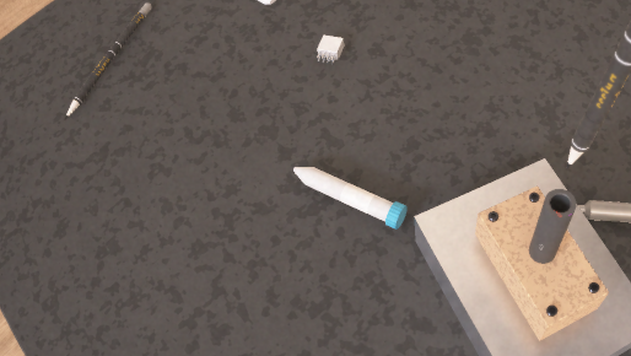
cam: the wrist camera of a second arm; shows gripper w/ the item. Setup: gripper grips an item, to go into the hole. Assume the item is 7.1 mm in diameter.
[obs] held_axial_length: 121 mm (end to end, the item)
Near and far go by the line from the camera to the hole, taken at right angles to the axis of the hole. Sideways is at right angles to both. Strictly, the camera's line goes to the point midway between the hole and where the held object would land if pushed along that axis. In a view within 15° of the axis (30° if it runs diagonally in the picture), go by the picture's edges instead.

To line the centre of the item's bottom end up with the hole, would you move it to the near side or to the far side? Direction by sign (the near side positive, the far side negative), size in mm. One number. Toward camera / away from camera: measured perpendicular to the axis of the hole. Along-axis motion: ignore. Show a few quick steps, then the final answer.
Bottom at (567, 167), hole at (560, 202)
Gap along the axis ≈ 20.8 mm
Pushed straight in, it lands at (558, 193)
Its miss has a component of 7.9 px to the far side
Scale that way ≈ 2.09 px/mm
Offset = 7.9 / 2.09 = 3.8 mm
Answer: +3.8

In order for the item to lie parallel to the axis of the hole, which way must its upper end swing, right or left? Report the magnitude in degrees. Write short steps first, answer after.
Bottom at (567, 167)
50 mm back along its center line: (609, 88)
If it were straight, that would be at (595, 85)
The difference has a component of 14.4 px right
At about 3.1 px/mm, that's 14.4 / 3.1 = 4.6 mm
Its upper end leans asin(4.6 / 50) = 5° that way, so its bottom points left
Answer: left, 5 degrees

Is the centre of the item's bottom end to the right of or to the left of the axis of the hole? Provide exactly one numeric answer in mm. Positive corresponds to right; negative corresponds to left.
-2.1
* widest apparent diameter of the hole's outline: 21 px
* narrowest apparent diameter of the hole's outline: 18 px
